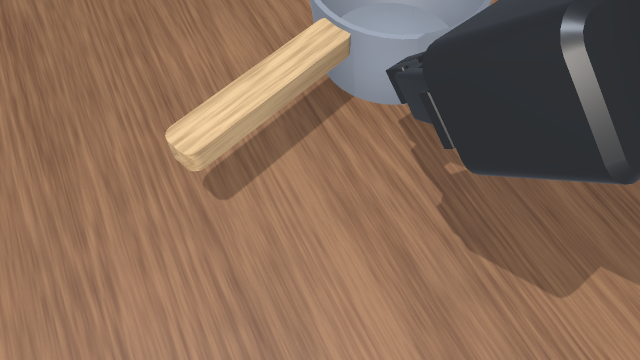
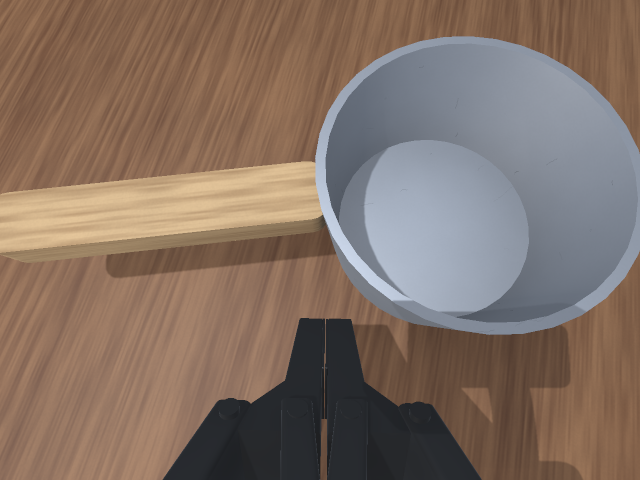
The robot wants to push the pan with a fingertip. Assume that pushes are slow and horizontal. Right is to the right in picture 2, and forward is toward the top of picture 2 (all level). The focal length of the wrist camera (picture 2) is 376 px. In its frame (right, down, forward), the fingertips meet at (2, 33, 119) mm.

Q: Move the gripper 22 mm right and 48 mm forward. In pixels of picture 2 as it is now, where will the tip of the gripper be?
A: (388, 201)

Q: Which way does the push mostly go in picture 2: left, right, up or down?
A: up

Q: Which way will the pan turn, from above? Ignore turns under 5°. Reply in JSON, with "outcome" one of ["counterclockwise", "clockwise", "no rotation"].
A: {"outcome": "clockwise"}

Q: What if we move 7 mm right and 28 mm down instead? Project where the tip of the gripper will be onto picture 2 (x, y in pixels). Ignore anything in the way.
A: (344, 345)
